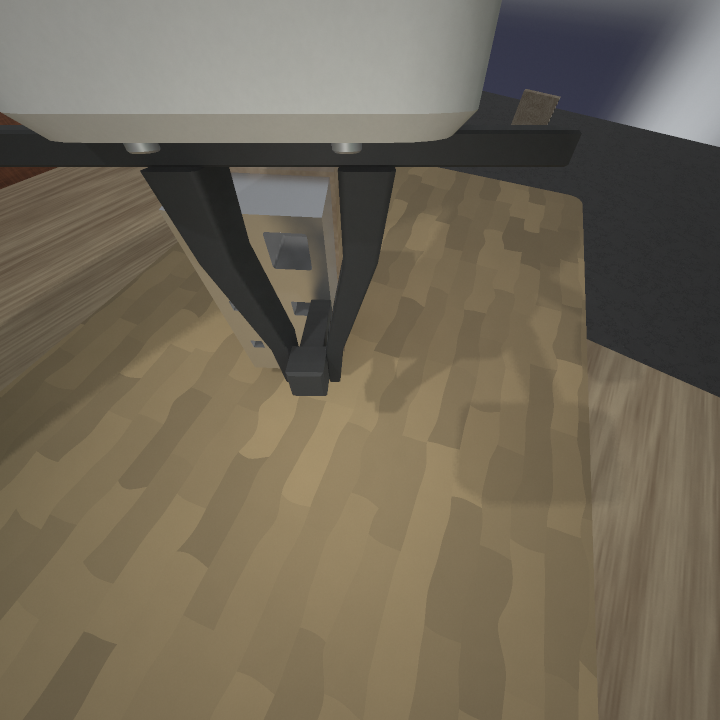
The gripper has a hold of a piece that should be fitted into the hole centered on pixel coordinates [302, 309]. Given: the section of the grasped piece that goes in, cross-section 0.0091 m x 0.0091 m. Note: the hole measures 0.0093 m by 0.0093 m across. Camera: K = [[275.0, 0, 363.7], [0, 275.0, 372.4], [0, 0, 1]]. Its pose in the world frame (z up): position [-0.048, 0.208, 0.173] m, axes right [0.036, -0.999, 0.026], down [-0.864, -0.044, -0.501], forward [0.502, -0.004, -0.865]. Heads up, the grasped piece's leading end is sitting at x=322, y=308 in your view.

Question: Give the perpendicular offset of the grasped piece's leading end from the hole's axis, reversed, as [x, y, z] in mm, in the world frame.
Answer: [0.0, 10.1, -4.0]
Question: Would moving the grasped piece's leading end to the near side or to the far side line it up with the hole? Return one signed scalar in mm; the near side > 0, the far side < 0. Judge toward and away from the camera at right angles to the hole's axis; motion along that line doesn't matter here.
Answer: -6.4
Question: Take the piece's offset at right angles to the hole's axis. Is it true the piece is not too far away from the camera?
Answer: Yes
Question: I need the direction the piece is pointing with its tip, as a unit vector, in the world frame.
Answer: [0.98, 0.02, -0.20]
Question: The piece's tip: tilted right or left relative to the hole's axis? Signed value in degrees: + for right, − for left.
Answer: 2
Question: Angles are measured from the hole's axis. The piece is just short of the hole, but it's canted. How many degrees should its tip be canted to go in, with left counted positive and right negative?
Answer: +2°
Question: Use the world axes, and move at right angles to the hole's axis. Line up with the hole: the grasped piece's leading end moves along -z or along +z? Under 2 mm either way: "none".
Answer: -z
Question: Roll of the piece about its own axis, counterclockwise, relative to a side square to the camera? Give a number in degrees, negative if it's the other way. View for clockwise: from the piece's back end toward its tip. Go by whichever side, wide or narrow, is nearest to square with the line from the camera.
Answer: 16
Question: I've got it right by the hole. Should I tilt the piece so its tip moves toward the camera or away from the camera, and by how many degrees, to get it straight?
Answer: Tip toward the camera, 12°
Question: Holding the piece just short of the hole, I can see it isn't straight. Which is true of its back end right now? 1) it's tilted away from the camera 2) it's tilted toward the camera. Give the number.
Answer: 2
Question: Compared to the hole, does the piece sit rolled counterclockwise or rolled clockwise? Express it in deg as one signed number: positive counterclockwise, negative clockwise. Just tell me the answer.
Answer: 2
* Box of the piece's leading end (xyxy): [310, 299, 332, 316]
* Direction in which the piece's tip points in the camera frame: [0.01, -0.74, 0.67]
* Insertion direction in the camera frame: [0.04, -0.86, 0.50]
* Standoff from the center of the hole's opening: 2.7 mm
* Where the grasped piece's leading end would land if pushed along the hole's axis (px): x=322, y=304
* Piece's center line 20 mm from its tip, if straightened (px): x=316, y=343
